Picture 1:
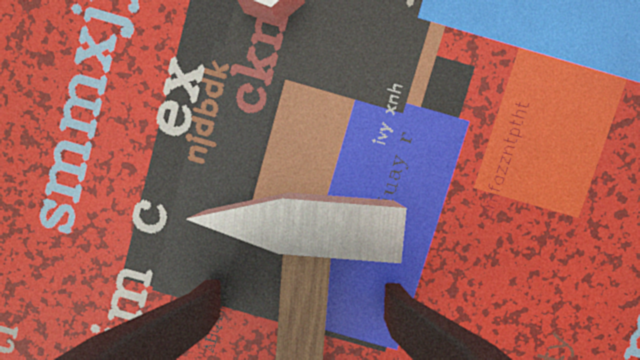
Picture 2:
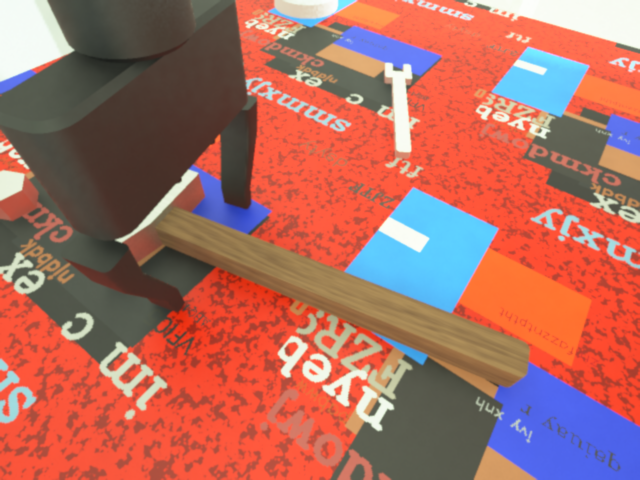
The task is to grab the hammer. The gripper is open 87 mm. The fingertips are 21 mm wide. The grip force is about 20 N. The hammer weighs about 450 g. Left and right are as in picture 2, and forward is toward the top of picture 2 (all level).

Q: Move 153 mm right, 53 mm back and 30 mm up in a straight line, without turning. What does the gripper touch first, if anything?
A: Nothing
